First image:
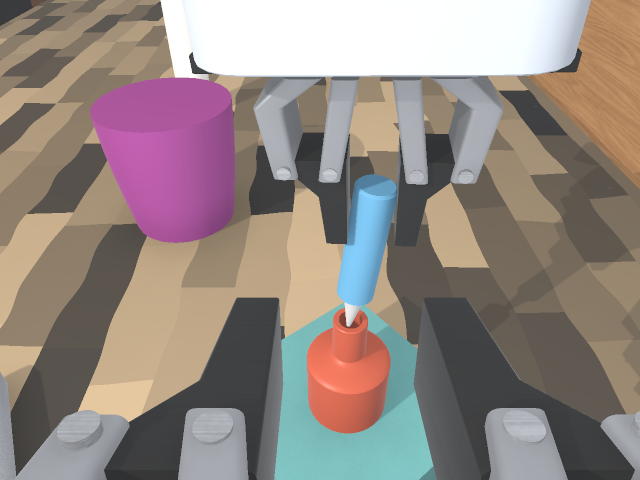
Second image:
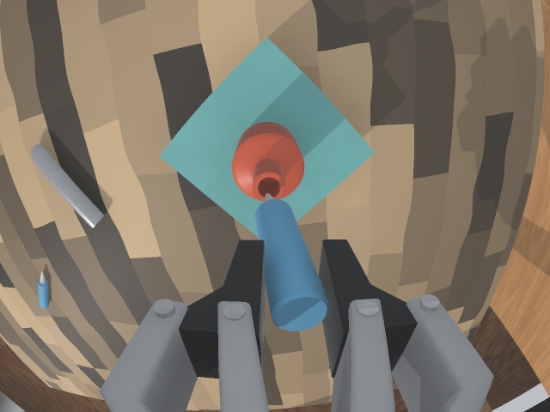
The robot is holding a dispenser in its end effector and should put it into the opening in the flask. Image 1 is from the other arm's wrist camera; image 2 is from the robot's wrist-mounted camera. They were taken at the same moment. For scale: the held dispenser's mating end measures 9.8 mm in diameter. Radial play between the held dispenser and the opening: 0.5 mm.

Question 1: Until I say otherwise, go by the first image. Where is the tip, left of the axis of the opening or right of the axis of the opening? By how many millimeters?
1 mm left
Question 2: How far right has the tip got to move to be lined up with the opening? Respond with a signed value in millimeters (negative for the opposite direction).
1
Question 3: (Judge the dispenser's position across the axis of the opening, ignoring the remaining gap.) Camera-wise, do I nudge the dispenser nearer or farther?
farther
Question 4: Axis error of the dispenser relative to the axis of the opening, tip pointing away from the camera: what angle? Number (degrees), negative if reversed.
0
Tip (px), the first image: (348, 324)
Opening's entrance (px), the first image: (350, 319)
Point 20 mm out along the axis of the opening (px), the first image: (352, 288)
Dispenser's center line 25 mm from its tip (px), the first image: (356, 285)
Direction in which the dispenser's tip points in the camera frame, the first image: [-0.10, 0.77, 0.63]
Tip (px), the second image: (267, 194)
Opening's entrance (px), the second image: (269, 187)
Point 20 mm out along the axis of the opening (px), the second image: (270, 207)
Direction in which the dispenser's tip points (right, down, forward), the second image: [-0.14, -0.45, 0.88]
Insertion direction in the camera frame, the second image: [-0.04, -0.45, 0.89]
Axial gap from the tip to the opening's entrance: 0 mm
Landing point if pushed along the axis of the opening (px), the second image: (267, 194)
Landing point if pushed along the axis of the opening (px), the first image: (348, 325)
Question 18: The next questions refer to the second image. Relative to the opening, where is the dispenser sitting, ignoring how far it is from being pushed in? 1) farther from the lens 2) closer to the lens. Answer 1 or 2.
1
